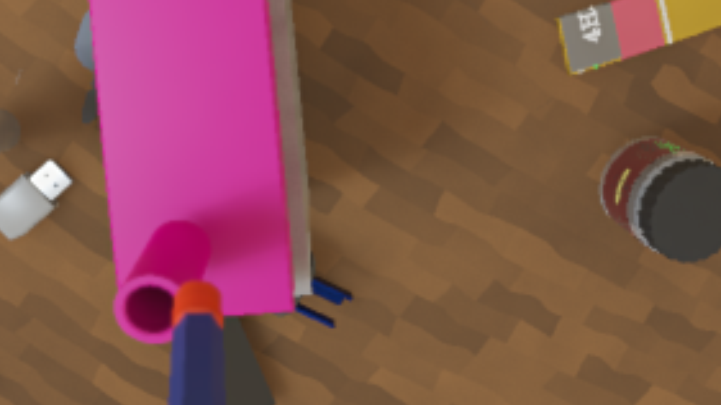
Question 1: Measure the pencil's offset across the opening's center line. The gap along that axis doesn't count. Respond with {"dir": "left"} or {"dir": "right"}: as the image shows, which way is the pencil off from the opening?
{"dir": "right"}
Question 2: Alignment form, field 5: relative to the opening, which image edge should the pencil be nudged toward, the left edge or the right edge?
Left edge
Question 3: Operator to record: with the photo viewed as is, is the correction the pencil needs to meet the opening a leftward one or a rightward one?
Leftward
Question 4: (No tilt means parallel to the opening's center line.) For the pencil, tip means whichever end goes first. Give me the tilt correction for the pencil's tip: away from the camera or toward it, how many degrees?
Away from the camera, 10°
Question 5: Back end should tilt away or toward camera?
toward
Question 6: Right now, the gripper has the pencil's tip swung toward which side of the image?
Left
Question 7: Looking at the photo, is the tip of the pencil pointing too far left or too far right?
It's pointing too far left.
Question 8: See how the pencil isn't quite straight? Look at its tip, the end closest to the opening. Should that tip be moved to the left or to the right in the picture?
Right
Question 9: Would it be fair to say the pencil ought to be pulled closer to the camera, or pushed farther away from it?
pushed
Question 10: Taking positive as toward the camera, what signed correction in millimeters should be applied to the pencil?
-9.9 mm
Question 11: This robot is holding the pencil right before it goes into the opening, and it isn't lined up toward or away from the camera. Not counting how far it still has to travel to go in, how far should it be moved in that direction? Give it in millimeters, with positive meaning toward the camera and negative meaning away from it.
-9.9 mm
